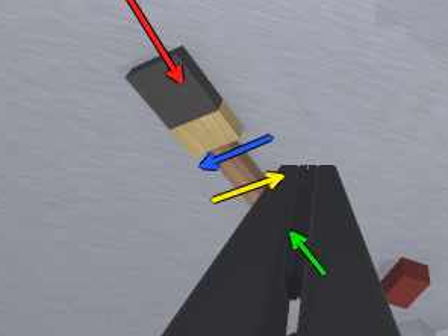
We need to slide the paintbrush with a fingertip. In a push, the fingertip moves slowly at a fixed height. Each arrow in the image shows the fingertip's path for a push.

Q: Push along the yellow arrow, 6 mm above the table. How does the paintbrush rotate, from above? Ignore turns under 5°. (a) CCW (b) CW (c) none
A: a
